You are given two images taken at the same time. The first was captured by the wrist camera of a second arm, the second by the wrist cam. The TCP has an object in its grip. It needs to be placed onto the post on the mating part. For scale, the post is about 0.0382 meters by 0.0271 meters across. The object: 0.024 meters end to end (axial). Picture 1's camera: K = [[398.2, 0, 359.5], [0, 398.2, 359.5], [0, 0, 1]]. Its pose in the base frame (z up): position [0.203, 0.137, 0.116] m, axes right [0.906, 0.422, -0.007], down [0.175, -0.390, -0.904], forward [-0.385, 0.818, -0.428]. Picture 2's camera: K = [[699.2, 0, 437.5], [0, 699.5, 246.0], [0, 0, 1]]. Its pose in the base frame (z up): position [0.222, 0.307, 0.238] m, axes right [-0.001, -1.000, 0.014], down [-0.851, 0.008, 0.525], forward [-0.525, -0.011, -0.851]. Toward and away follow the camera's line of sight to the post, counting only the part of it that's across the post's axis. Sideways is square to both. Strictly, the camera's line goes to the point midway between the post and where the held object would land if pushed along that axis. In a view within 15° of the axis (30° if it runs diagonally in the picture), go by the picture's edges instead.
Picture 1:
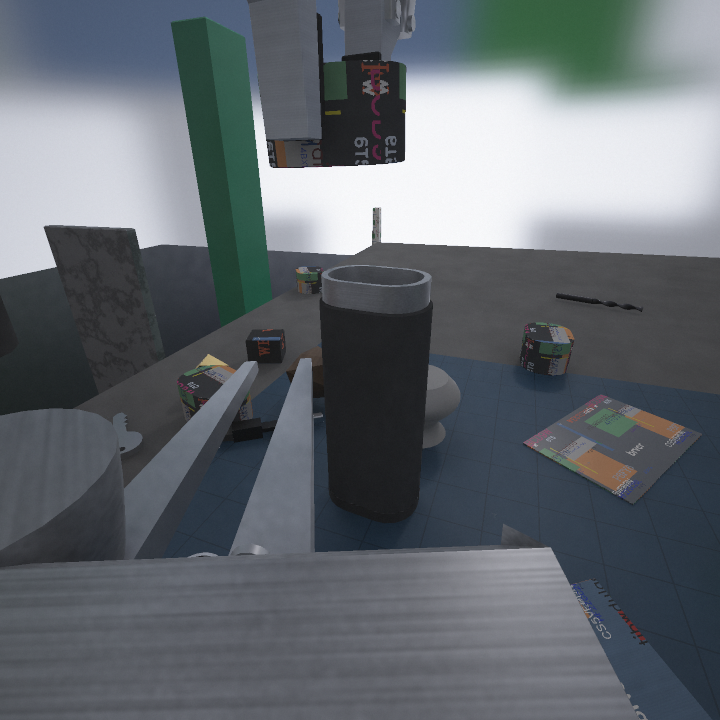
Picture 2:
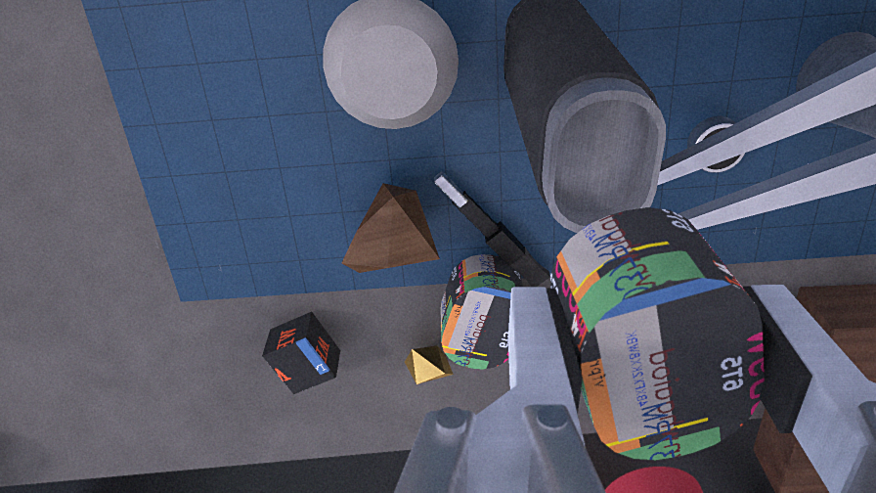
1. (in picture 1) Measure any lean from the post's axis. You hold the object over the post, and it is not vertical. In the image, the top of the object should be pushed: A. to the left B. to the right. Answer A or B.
B

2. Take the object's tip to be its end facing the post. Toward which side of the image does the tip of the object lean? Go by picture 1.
Right

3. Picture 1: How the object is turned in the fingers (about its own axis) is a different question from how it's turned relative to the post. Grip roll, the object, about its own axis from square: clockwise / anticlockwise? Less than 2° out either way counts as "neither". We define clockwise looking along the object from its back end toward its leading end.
anticlockwise

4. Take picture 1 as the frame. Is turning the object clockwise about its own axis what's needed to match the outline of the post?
yes

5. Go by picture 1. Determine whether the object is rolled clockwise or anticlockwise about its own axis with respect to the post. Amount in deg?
anticlockwise, 15.9°

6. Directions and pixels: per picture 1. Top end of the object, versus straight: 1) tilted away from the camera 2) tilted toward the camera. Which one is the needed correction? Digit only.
1

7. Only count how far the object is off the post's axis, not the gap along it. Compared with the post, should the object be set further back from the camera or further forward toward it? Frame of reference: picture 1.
Further forward

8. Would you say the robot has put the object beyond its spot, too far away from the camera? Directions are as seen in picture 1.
Yes

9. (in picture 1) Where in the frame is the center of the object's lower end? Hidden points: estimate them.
(337, 163)

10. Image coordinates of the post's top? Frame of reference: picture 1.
(375, 274)

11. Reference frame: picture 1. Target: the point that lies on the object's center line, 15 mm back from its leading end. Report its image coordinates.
(334, 109)

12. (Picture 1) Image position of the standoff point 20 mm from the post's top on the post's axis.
(376, 213)

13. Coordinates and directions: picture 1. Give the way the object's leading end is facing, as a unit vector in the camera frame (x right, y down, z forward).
[0.04, 0.87, 0.48]

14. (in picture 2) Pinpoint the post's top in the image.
(605, 166)

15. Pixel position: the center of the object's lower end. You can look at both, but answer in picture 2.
(631, 297)

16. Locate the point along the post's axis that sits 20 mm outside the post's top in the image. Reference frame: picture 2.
(625, 206)

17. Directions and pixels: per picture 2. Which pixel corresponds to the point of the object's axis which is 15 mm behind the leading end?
(656, 343)

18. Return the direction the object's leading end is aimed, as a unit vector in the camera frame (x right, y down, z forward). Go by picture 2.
[-0.09, -0.53, 0.85]

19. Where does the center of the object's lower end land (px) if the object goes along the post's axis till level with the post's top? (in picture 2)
(597, 216)

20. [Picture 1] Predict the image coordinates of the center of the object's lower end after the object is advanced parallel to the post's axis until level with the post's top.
(340, 271)
